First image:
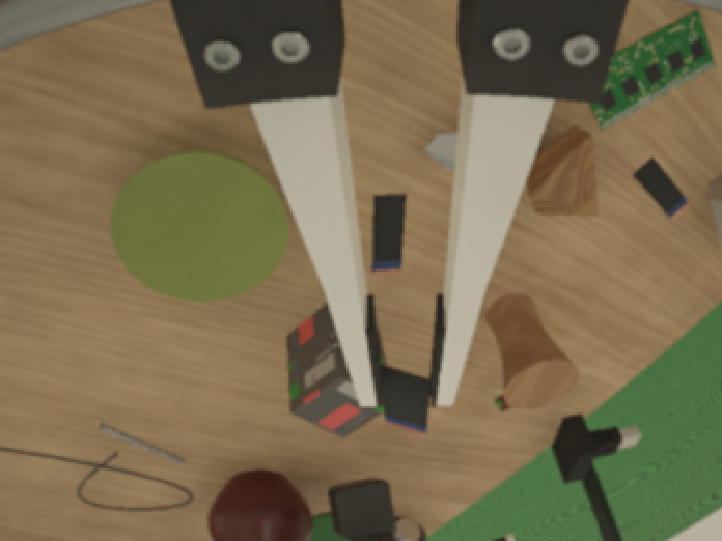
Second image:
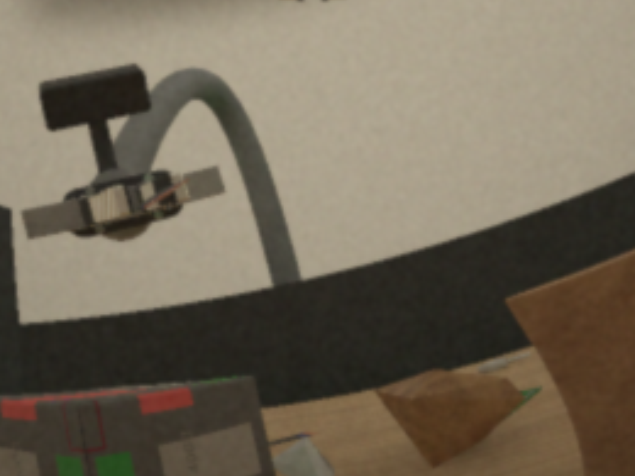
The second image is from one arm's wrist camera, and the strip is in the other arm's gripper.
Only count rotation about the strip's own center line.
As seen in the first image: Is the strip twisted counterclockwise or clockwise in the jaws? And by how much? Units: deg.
clockwise, 19 degrees
